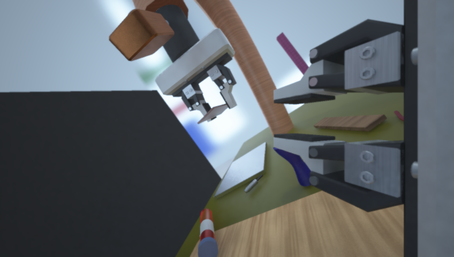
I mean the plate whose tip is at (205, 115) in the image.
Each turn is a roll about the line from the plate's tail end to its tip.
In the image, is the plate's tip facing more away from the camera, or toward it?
Toward
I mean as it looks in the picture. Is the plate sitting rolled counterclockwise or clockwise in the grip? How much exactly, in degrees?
Counterclockwise, 11°
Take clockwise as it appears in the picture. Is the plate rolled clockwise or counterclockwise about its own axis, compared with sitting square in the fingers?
Counterclockwise
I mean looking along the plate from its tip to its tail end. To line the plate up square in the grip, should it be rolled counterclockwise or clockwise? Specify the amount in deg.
Clockwise, 11°
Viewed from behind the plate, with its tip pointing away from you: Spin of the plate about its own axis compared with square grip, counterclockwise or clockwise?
Clockwise
